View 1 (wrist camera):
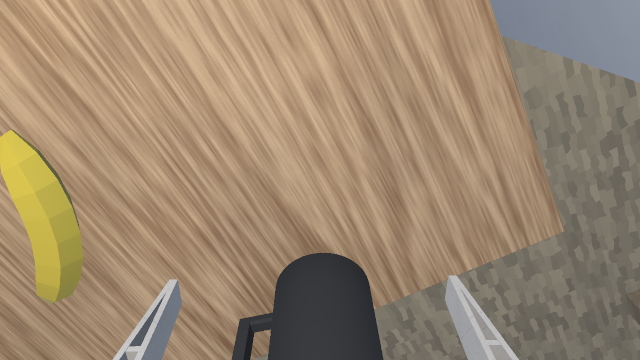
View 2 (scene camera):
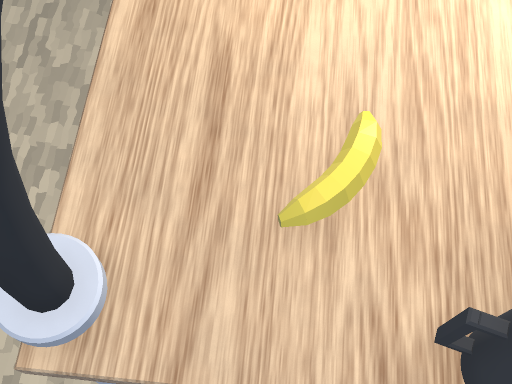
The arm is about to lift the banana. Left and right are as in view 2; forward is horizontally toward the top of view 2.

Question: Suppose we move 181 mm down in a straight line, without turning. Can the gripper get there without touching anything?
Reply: No
